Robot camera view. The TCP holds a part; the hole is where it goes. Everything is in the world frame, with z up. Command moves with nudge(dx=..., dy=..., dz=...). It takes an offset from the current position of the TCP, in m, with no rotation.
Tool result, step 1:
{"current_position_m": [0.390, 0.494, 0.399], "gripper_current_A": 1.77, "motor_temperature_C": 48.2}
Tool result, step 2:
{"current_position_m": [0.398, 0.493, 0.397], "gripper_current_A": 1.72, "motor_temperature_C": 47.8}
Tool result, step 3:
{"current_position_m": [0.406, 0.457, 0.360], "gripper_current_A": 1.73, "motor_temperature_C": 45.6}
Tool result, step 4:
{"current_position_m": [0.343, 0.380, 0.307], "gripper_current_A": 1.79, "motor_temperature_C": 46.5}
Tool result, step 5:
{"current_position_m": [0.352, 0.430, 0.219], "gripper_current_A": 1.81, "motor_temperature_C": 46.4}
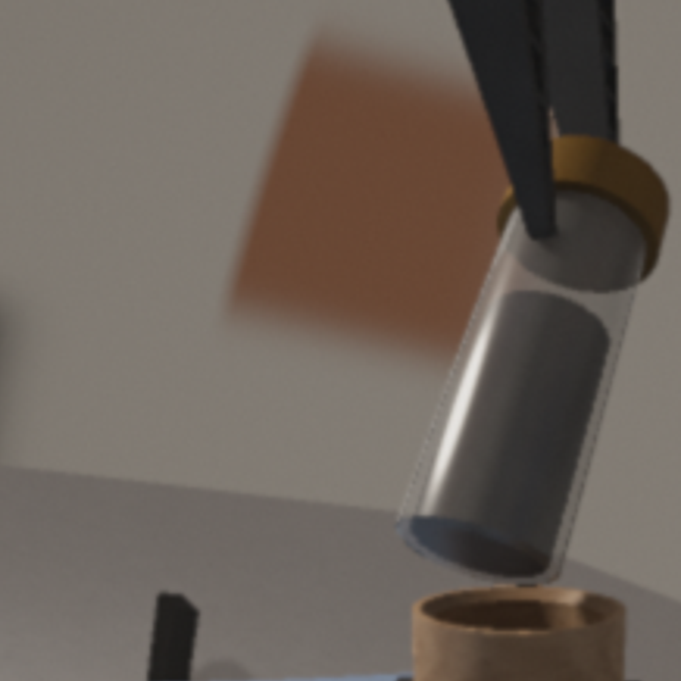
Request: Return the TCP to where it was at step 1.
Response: nudge(dx=0.038, dy=0.064, dz=0.180)
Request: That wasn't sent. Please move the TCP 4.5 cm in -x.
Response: nudge(dx=-0.045, dy=0.000, dz=0.000)
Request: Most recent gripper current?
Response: 1.81 A
